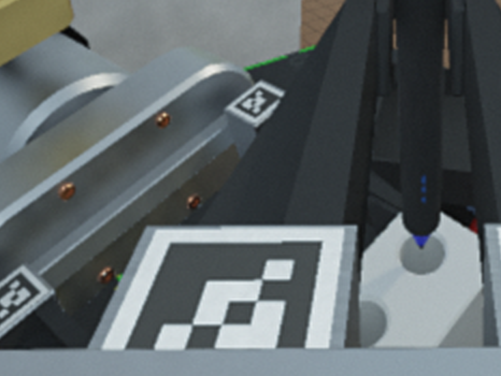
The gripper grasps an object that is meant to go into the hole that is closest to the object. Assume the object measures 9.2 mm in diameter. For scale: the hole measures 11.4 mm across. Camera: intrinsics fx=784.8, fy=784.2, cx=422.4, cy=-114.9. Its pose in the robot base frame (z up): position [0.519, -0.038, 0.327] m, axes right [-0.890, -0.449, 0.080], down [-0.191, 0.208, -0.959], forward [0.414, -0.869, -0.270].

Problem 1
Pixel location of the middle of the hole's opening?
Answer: (421, 251)
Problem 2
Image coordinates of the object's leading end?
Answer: (421, 247)
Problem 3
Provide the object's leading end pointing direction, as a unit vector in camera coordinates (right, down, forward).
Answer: [0.00, 0.80, 0.60]
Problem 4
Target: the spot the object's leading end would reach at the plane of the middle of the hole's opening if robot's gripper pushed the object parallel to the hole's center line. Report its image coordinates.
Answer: (421, 253)
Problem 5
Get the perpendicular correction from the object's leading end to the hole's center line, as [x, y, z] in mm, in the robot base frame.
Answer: [0.3, -0.6, 0.2]
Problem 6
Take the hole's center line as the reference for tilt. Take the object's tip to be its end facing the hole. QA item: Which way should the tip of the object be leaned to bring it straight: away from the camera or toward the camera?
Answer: The tip should be leaned 7° toward the camera.
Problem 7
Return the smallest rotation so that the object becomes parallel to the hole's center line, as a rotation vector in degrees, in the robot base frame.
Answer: [5, 6, -2]
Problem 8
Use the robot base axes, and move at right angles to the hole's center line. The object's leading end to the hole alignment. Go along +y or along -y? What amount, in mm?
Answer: -y, 0.6 mm
